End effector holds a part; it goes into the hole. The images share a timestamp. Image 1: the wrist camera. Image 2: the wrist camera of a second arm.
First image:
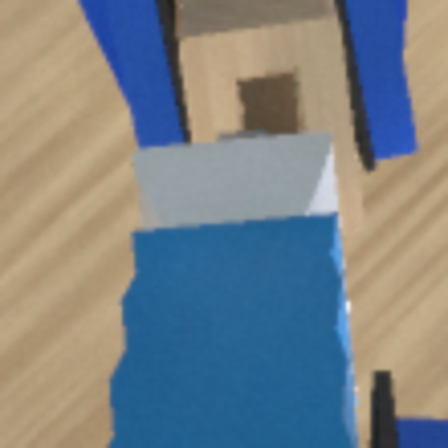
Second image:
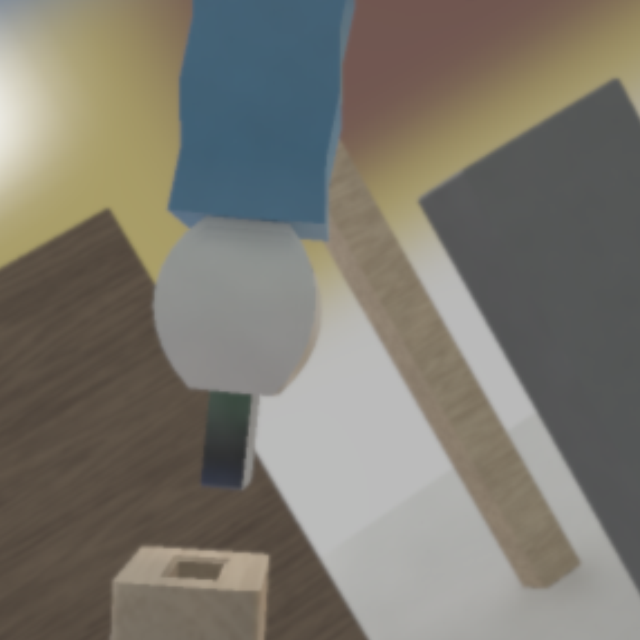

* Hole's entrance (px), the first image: [273, 137]
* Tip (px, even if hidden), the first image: [248, 185]
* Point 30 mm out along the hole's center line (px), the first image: [295, 305]
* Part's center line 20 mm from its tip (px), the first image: [245, 310]
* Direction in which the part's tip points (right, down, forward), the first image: [0.00, -0.36, 0.93]
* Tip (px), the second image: [226, 483]
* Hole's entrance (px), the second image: [196, 567]
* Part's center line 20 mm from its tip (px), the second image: [251, 239]
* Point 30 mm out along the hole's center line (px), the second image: [214, 198]
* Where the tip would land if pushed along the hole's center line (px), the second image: [222, 567]
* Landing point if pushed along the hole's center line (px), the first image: [245, 151]

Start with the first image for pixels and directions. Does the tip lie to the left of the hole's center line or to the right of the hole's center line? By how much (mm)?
Left, 2 mm

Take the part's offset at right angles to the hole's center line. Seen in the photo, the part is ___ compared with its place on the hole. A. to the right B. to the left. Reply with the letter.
B

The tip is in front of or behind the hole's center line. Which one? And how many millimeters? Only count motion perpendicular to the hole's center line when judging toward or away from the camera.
Behind, 1 mm

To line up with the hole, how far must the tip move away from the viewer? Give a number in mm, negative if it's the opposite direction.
-1

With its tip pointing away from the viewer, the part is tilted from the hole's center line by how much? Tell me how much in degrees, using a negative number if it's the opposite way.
-1

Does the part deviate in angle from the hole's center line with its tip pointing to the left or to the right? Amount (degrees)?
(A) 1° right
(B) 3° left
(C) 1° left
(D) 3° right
D

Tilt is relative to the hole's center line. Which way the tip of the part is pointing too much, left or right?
It points too much to the right.

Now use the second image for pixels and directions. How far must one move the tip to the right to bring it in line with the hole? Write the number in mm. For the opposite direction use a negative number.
-2

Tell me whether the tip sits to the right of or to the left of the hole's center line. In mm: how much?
Right, 2 mm
